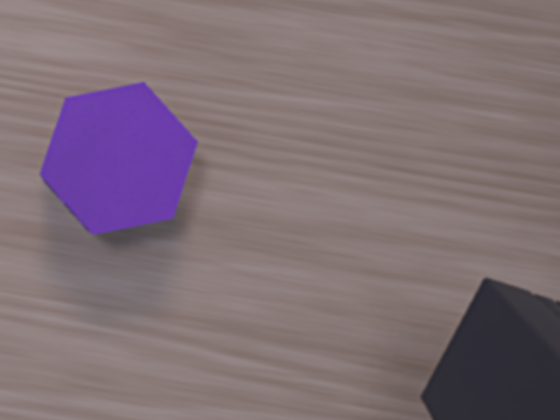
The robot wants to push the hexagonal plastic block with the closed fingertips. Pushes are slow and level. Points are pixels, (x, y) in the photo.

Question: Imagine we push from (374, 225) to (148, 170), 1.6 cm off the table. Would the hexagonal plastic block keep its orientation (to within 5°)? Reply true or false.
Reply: true
